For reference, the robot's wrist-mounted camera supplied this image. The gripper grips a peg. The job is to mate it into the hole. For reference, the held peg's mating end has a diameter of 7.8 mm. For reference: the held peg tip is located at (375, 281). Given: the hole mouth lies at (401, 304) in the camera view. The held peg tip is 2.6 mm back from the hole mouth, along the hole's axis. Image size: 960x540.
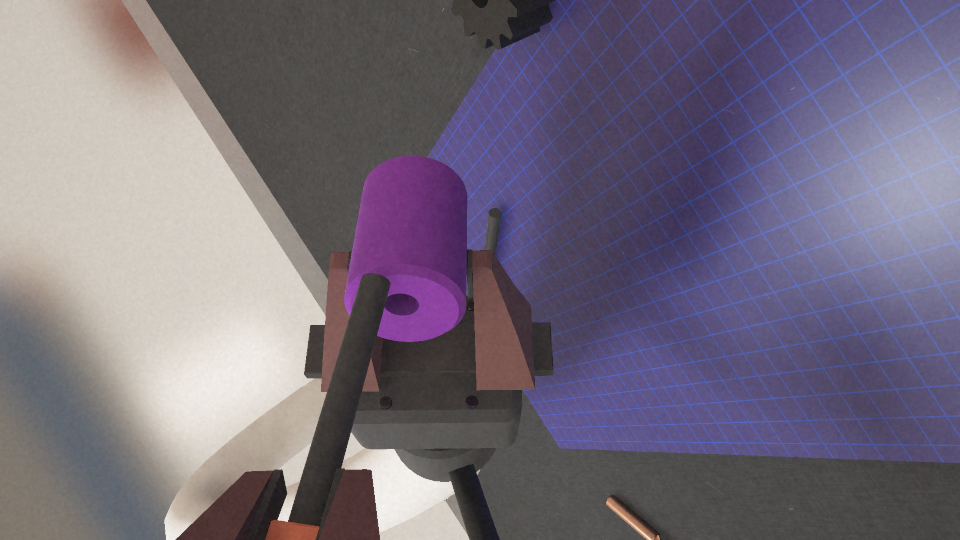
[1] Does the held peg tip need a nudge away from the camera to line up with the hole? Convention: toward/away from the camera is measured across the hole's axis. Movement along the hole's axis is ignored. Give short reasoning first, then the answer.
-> Tip at (375, 281), hole at (401, 304)
Gap along the axis ≈ 2.6 mm
Pushed straight in, it lands at (376, 274)
Its miss has a component of 27.9 px towards the camera
Scale that way ≈ 2.35 px/mm
Offset = 27.9 / 2.35 = 11.9 mm
Final answer: Yes
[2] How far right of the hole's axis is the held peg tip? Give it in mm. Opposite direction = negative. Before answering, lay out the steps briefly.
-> Tip at (375, 281), hole at (401, 304)
Gap along the axis ≈ 2.6 mm
Pushed straight in, it lands at (376, 274)
Its miss has a component of 27.8 px left
Scale that way ≈ 3.72 px/mm
Offset = 27.8 / 3.72 = 7.5 mm
Final answer: -7.5
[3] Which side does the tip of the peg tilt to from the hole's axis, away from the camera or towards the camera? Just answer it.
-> Towards
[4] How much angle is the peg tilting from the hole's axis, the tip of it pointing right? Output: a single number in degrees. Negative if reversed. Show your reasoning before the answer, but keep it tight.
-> Tip at (375, 281)
50 mm back along its center line: (321, 471)
If it were straight, that would be at (351, 463)
The difference has a component of 29.8 px left
At about 4.78 px/mm, that's 29.8 / 4.78 = 6.2 mm
Its back end leans asin(6.2 / 50) = 7° that way, so its tip points right
Final answer: 7
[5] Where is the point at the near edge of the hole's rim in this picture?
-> (402, 293)
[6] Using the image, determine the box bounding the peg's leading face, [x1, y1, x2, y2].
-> [361, 273, 390, 289]
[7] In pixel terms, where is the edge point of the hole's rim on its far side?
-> (399, 315)
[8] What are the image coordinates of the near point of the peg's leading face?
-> (376, 273)
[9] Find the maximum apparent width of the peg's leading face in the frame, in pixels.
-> 30
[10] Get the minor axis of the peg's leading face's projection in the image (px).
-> 15
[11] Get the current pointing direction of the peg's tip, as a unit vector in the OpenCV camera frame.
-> [0.14, -0.82, 0.56]
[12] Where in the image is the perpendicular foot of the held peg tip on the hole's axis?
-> (400, 312)
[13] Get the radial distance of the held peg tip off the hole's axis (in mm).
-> 14.0
